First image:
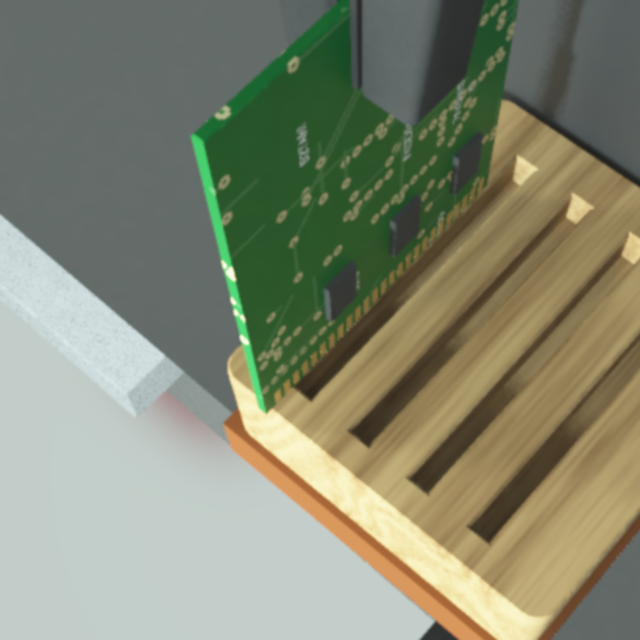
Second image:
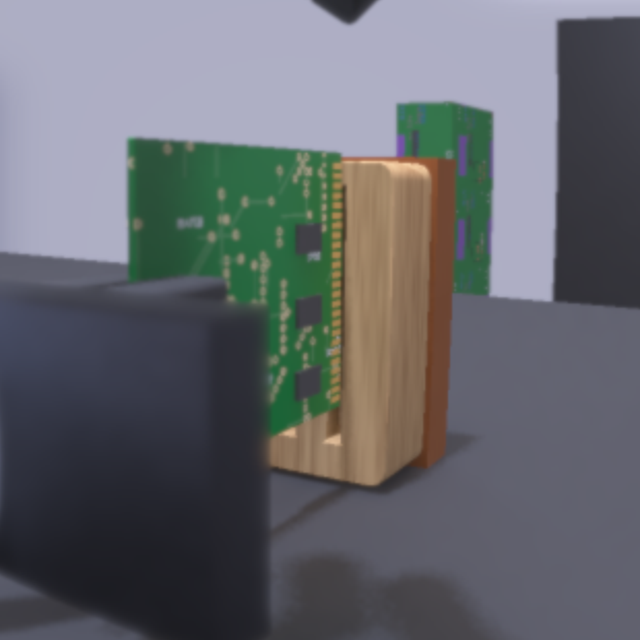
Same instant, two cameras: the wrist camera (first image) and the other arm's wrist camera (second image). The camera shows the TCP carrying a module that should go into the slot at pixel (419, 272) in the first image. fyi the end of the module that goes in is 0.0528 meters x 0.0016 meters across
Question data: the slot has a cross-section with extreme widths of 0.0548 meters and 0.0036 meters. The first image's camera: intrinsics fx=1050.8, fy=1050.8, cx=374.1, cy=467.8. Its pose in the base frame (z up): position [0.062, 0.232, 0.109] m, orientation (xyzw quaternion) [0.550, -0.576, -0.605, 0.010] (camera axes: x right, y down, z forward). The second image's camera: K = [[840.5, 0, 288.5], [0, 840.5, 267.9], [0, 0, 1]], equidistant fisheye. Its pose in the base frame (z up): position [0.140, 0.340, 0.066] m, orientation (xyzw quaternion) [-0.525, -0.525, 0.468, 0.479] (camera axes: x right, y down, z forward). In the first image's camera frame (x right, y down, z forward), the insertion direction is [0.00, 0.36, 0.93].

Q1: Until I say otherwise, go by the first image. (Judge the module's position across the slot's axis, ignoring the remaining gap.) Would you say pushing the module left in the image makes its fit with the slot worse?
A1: Yes
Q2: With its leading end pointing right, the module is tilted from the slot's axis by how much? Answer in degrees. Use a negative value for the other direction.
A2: -1
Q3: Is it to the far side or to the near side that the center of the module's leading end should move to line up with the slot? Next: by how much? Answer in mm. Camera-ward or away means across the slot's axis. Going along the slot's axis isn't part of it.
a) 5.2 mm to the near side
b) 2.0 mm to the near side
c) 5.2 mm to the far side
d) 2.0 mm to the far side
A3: c
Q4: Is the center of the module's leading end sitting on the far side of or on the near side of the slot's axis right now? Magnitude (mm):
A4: near side, 5.2 mm
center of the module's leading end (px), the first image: x=377, y=292
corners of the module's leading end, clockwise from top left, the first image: x=476, y=183, x=484, y=188, x=269, y=412, x=261, y=405
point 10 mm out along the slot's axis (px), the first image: x=421, y=237
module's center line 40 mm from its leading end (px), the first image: x=379, y=123
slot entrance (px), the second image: x=335, y=317
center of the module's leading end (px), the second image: x=338, y=281
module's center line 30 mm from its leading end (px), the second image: x=257, y=297
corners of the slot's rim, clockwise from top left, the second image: x=329, y=187, x=345, y=187, x=339, y=443, x=325, y=440
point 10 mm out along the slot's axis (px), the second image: x=312, y=324
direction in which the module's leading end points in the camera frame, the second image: [0.52, -0.08, 0.85]
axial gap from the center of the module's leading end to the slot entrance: 2.3 mm
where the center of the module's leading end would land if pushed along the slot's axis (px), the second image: x=343, y=280
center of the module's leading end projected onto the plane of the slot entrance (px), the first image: x=377, y=300
